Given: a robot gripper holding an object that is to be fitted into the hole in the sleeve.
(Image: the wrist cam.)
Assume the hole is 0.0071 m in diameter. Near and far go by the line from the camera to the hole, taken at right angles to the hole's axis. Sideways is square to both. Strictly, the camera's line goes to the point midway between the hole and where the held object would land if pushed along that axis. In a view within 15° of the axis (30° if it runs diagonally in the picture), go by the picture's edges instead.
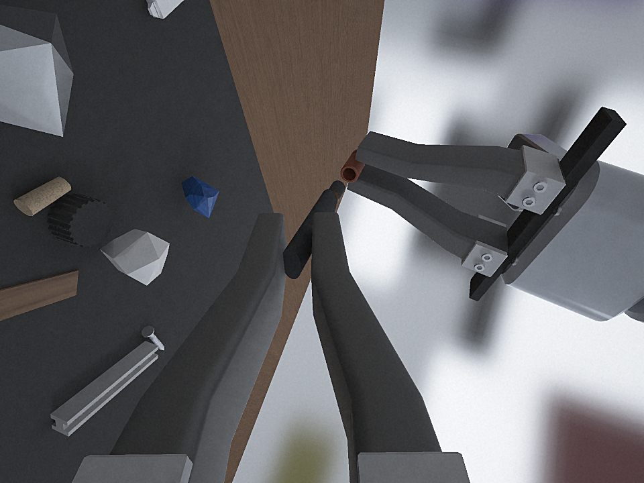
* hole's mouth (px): [349, 174]
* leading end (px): [338, 186]
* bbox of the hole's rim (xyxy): [342, 168, 355, 180]
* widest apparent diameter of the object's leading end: 14 px
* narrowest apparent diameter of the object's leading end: 12 px
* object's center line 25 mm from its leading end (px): [322, 213]
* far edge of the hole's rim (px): [346, 179]
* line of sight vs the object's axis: 32°
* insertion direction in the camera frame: [0.33, -0.60, 0.73]
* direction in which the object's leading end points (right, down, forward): [0.31, -0.58, 0.75]
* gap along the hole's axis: 19.3 mm
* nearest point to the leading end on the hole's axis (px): [338, 192]
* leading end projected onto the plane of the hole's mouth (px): [349, 169]

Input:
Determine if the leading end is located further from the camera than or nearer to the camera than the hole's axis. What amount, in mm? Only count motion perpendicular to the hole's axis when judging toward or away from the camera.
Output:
2.8 mm nearer

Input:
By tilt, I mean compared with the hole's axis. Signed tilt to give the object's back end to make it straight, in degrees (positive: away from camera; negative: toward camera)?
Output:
+2°

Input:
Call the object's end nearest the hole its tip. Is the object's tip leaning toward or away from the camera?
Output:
It's leaning away from the camera.
